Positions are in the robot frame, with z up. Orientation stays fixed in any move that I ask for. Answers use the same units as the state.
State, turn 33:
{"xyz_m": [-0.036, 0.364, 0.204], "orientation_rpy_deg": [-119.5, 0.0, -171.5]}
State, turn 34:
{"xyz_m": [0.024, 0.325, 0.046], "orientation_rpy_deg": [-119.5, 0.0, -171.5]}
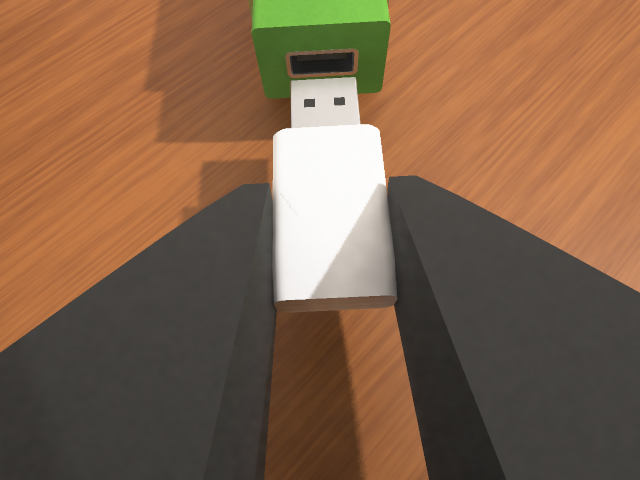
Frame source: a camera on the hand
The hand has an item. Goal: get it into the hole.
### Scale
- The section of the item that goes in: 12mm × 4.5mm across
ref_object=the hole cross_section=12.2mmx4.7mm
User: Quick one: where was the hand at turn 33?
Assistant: [-0.036, 0.364, 0.204]
